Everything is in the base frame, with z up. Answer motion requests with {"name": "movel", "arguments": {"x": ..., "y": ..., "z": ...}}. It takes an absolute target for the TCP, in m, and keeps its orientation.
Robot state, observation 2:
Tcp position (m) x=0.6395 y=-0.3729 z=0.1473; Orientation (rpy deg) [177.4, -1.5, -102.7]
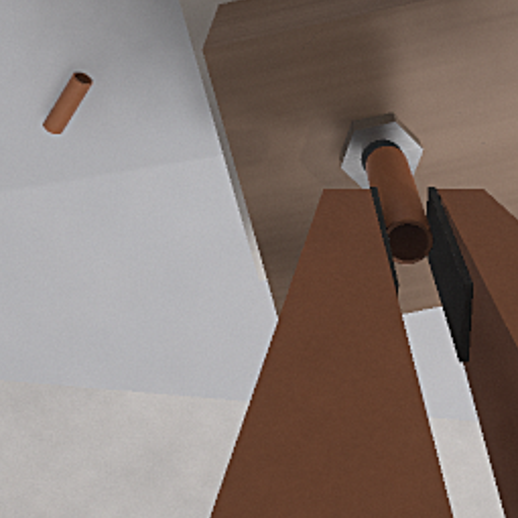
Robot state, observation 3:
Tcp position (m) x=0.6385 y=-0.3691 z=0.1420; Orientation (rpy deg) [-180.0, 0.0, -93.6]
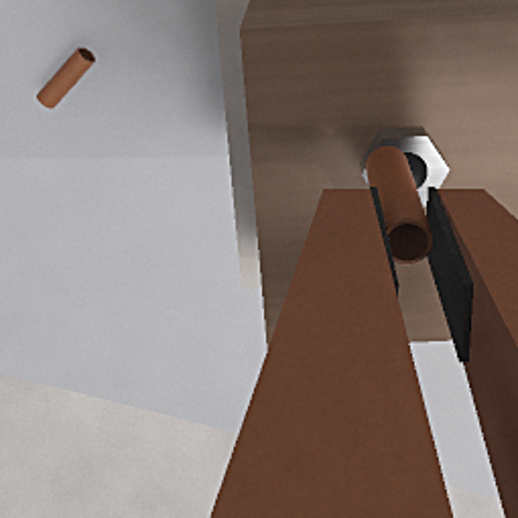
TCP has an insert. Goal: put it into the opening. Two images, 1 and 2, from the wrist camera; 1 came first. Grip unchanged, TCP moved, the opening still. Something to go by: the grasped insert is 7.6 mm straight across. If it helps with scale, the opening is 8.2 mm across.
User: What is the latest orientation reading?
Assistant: [-180.0, 0.0, -93.6]
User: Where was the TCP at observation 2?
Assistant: x=0.6395 y=-0.3729 z=0.1473
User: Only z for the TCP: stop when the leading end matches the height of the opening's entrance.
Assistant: {"name": "movel", "arguments": {"x": 0.6385, "y": -0.3691, "z": 0.1395}}
